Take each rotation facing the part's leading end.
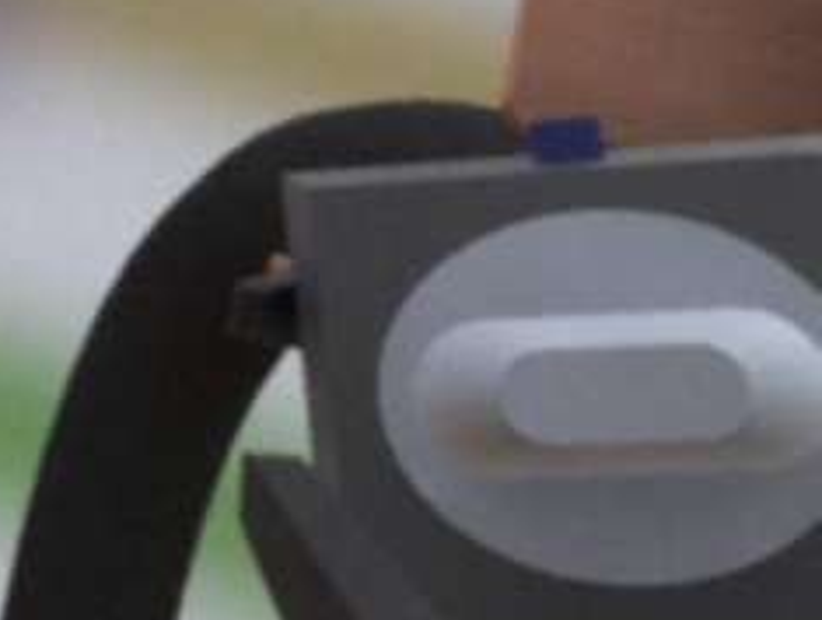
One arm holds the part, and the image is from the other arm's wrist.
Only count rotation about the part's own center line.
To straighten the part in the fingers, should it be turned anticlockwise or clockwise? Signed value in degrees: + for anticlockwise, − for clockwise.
-15.2
